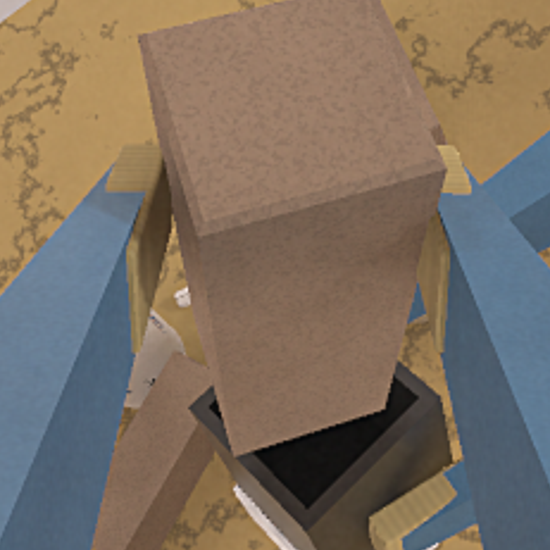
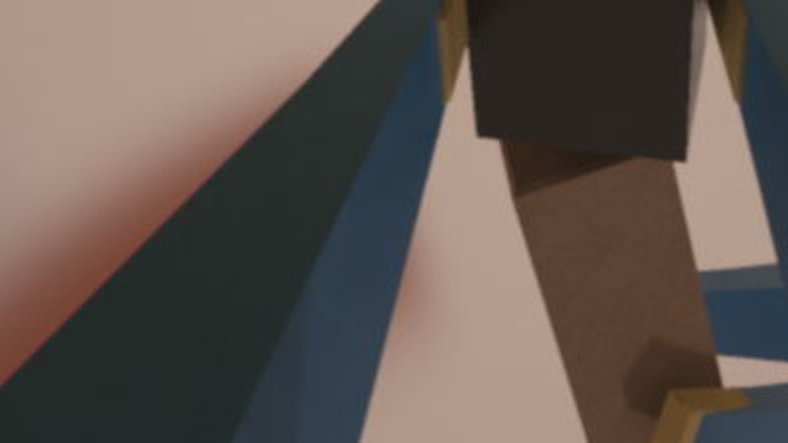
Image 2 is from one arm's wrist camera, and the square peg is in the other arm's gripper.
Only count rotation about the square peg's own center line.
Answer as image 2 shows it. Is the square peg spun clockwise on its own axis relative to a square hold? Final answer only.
Yes

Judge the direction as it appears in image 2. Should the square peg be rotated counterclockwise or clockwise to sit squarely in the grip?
Counterclockwise
